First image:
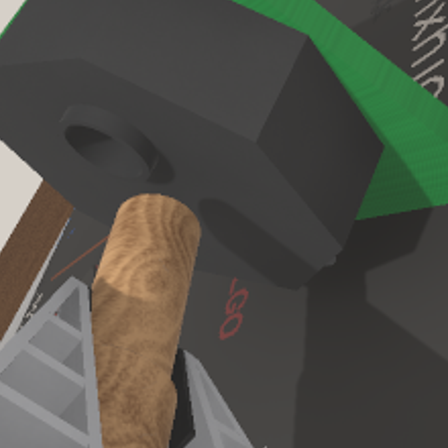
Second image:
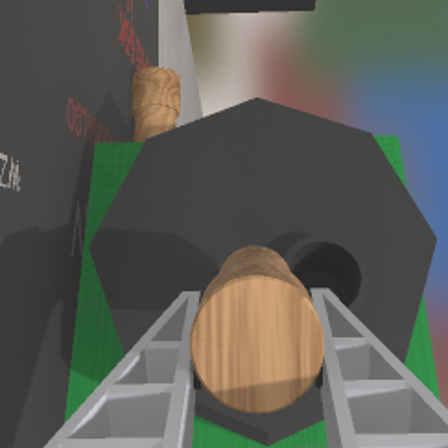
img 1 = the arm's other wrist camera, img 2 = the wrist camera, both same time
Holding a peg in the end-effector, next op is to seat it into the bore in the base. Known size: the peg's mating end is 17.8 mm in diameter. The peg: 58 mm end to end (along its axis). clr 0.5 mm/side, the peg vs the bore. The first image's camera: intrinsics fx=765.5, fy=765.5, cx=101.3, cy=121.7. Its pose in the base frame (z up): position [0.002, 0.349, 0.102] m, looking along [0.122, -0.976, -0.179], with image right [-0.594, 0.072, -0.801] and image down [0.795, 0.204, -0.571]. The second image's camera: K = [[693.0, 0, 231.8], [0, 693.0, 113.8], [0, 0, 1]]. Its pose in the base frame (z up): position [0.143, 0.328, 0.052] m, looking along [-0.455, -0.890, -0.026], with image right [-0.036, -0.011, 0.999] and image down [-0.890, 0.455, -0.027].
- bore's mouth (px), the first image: (102, 152)
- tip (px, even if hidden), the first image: (159, 220)
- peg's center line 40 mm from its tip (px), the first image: (115, 381)
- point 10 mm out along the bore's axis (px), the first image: (79, 190)
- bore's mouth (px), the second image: (323, 276)
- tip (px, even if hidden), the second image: (255, 282)
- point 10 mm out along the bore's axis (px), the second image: (326, 262)
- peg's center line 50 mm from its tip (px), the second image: (256, 332)
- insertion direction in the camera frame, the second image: [0.04, 0.53, 0.85]
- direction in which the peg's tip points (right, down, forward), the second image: [0.03, 0.07, 1.00]
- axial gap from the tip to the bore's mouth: 0.6 cm
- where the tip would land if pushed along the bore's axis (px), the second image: (255, 290)
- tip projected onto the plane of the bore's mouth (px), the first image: (173, 194)
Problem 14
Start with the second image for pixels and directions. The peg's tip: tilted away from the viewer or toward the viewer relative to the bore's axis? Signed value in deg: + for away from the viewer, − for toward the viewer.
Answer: 27.6
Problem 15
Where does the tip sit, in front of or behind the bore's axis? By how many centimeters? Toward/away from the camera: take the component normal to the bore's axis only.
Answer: in front, 0.6 cm
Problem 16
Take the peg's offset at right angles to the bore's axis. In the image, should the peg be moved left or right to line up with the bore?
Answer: Right
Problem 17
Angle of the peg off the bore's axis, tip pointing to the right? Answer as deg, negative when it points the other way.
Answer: -4.1
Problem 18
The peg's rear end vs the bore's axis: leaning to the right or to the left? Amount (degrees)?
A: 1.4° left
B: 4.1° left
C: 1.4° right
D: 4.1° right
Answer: D
